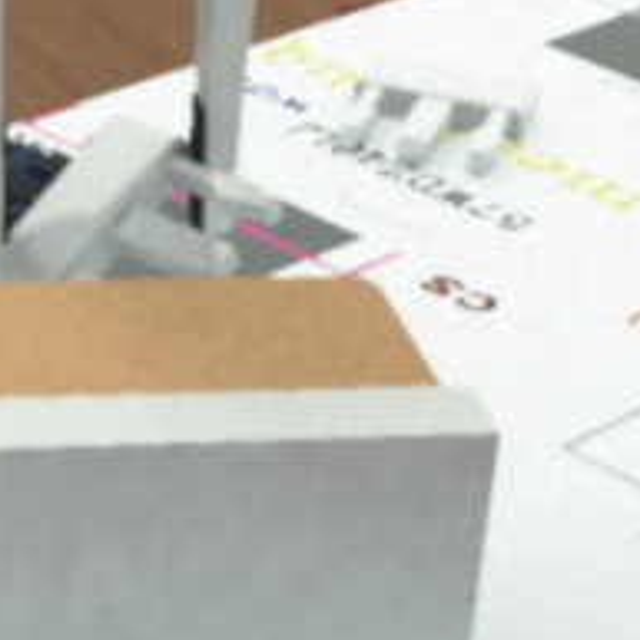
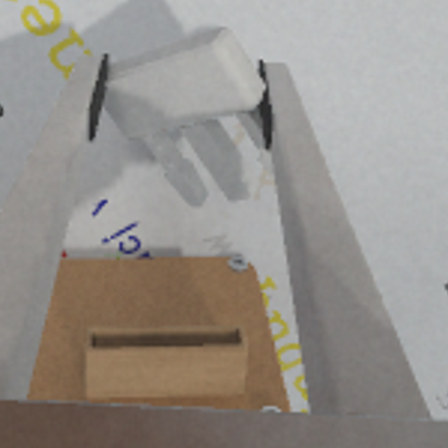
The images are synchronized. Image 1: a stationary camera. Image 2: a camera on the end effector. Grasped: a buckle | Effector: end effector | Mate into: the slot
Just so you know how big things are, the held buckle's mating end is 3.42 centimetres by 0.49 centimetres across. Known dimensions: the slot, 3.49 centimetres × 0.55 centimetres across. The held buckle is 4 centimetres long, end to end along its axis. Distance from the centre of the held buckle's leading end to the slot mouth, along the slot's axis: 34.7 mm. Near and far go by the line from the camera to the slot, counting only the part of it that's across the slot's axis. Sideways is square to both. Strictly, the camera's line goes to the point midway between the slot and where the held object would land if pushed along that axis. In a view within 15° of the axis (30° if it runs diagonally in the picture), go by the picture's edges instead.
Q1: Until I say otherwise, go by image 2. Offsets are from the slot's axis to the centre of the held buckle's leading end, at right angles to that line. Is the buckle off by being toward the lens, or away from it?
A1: Away from the lens, 8.9 mm.
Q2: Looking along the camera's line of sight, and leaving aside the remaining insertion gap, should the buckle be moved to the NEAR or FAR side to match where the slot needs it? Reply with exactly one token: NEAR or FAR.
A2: NEAR
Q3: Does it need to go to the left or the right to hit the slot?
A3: left
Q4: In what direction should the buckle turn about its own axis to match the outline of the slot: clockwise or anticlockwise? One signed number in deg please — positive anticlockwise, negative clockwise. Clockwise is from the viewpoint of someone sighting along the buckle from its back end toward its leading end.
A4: 33.7
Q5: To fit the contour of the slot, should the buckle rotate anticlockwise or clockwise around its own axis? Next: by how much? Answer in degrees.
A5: anticlockwise, 33.7°
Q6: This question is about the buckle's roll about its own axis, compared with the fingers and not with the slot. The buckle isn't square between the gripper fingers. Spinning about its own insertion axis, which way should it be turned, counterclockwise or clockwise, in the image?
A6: counterclockwise
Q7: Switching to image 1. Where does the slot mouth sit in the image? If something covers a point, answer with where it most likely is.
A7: (174, 332)
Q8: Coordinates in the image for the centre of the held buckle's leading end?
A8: (224, 269)
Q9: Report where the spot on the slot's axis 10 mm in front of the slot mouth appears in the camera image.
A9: (160, 303)
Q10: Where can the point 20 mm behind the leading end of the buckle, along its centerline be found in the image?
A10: (137, 232)
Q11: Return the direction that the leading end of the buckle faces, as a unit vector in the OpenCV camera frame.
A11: [0.70, 0.30, -0.65]
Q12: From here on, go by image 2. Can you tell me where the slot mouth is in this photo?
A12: (166, 337)
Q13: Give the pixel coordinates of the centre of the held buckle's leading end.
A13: (245, 194)
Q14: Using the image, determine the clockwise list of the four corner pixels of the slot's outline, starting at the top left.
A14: (91, 329), (239, 327), (242, 344), (90, 347)
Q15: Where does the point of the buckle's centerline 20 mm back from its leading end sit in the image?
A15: (200, 126)
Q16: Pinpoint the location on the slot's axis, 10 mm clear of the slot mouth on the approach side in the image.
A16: (168, 302)
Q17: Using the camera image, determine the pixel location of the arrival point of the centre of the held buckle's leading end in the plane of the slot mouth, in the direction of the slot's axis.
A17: (235, 316)
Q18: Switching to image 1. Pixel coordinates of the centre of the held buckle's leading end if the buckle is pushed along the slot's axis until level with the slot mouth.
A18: (276, 366)
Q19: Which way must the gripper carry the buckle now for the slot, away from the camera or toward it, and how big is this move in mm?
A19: Toward the camera, 13.9 mm.
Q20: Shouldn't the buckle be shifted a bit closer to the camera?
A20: Yes
